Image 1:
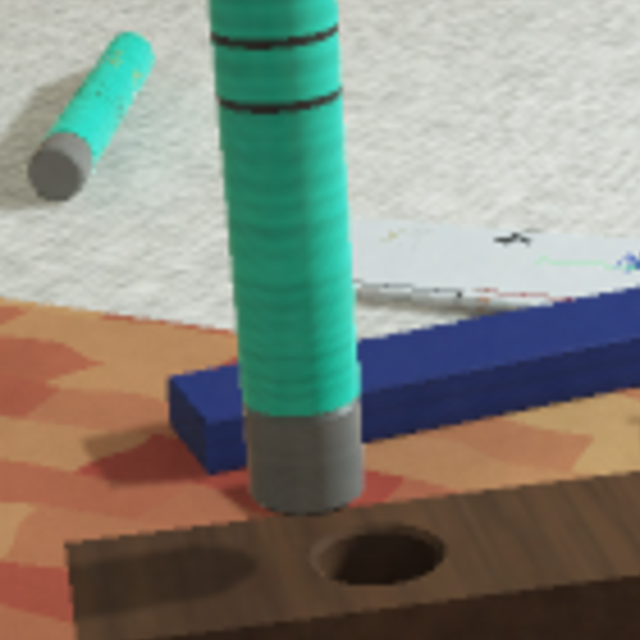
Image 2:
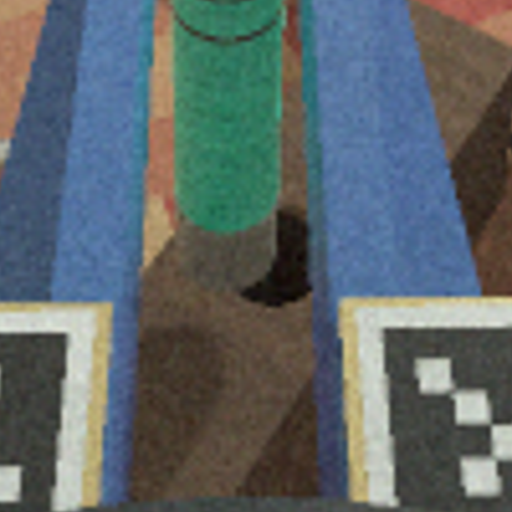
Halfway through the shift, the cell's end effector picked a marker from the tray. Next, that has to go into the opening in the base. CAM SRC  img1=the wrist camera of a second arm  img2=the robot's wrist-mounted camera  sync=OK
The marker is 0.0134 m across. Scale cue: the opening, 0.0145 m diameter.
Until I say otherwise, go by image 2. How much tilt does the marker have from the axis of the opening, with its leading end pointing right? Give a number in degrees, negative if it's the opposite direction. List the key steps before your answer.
Leading end at (226, 250)
30 mm back along its center line: (227, 95)
If it were straight, that would be at (227, 95)
The difference has a component of 0.0 px left
At about 8.06 px/mm, that's 0.0 / 8.06 = 0.0 mm
Its back end leans asin(0.0 / 30) = 0° that way
Final answer: 0
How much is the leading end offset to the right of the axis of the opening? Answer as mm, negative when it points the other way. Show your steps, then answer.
Leading end at (226, 250), opening at (273, 253)
Gap along the axis ≈ 7.2 mm
Pushed straight in, it lands at (226, 284)
Its miss has a component of 47.2 px left
Scale that way ≈ 7.32 px/mm
Offset = 47.2 / 7.32 = 6.4 mm
Final answer: -6.4
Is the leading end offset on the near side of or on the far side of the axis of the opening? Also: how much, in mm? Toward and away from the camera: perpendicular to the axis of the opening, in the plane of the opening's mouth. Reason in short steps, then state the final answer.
Image 2: leading end at (226, 250), opening at (273, 253)
Image 1: leading end at (307, 495), opening at (377, 553)
Let g be the gap along the axis, d the offset away from image 2's camera, and s the offset to the right in image 2
s ≈ -6.4 mm
In image 2 it looks 0.3 mm out along the axis: 0.57 g + 0.82 d + 0.02 s = 0.3
In image 1 it looks 7.2 mm out along the axis: 0.89 g + 0.31 d - 0.34 s = 7.2
Solving: g = 7.2 mm, d = -4.5 mm
Final answer: 4.5 mm to the near side
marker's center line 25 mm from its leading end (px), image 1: (293, 292)
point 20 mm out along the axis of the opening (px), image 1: (368, 396)
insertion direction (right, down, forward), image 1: [0.06, 0.87, 0.49]
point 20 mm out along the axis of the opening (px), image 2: (276, 157)
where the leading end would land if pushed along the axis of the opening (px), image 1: (311, 550)
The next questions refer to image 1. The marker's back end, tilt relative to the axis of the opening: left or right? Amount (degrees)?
0°
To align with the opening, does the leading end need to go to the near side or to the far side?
near side
